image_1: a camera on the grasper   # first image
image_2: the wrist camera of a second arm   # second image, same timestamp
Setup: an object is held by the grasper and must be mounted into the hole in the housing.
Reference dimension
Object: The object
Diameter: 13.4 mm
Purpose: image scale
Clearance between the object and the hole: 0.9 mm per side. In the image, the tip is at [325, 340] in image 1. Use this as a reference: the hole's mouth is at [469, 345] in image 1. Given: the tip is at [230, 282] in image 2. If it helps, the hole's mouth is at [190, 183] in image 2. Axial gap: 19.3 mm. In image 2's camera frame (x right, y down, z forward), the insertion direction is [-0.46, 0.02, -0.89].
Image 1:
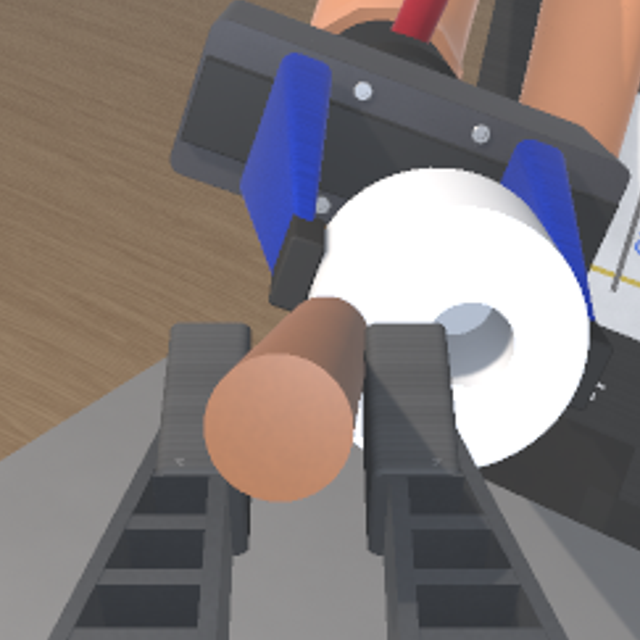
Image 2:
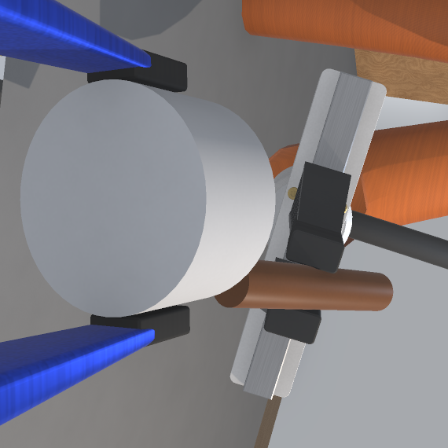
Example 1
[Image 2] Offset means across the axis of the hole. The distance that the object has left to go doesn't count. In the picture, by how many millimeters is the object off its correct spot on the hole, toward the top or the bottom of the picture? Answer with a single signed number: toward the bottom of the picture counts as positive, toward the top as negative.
+25.3 mm
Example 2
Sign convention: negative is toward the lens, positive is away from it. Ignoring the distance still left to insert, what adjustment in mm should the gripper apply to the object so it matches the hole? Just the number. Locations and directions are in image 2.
-2.8
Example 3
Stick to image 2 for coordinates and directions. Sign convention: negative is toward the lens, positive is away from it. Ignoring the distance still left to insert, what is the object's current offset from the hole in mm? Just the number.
2.8
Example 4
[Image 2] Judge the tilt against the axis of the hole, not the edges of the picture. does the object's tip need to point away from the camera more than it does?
no
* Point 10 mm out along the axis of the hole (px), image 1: [476, 366]
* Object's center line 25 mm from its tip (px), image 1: [315, 360]
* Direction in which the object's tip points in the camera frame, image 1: [0.07, -0.14, 0.99]
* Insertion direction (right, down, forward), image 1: [0.01, -0.37, 0.93]
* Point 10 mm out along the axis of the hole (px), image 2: [212, 184]
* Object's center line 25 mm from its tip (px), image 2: [287, 285]
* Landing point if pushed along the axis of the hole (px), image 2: [189, 290]
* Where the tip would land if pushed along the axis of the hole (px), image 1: [325, 300]
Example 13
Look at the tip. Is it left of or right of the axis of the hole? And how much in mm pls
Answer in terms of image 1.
22.3 mm left
